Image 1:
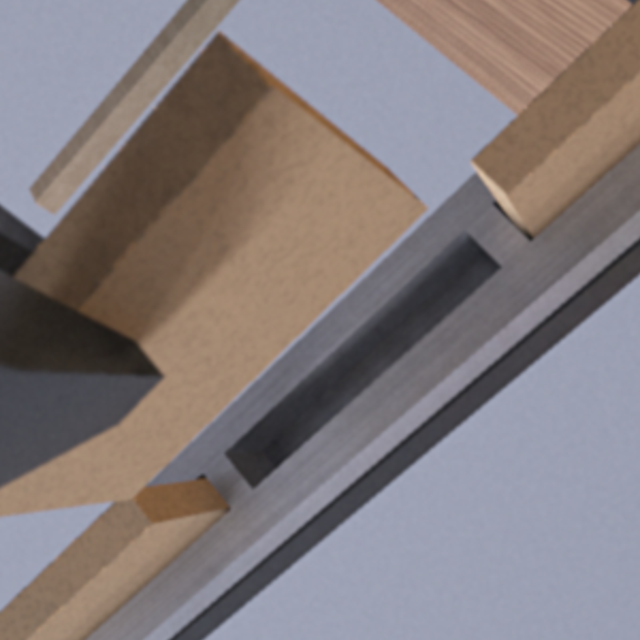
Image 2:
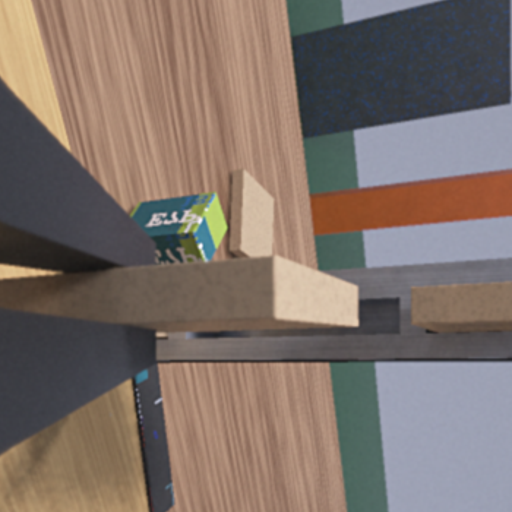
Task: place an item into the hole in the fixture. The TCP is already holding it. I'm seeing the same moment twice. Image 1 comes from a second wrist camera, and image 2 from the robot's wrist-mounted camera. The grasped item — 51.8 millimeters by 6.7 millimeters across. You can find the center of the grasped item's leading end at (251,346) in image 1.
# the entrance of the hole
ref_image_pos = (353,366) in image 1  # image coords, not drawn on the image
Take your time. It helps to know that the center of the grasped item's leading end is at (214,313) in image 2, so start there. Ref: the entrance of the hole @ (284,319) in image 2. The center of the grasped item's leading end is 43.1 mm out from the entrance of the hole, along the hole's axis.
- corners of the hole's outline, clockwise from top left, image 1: (223,453), (464,229), (502,266), (253,490)
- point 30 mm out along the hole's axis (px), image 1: (293,356)
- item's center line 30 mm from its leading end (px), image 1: (129,326)
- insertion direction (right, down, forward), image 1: [0.48, -0.01, 0.88]
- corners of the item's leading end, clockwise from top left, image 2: (95,302), (357,286), (358,326), (96,335)
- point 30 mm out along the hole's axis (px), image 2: (238,311)
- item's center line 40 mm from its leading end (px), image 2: (100,302)
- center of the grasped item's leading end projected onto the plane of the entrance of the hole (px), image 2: (286,324)
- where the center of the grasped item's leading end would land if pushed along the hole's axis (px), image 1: (347,363)
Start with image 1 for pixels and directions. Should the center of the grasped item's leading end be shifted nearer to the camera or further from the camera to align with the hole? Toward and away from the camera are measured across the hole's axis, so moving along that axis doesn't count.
nearer
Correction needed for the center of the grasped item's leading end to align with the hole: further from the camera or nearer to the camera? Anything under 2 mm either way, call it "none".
none
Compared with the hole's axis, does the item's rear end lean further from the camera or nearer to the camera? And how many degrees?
further, 2°
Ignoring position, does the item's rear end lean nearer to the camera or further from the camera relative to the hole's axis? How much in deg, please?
further, 2°
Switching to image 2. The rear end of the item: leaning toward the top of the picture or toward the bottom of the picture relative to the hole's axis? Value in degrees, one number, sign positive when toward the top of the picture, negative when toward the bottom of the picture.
-1
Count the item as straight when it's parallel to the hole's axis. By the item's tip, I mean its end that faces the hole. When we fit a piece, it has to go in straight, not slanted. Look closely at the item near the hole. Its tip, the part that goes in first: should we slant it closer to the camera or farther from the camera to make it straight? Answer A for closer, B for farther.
A
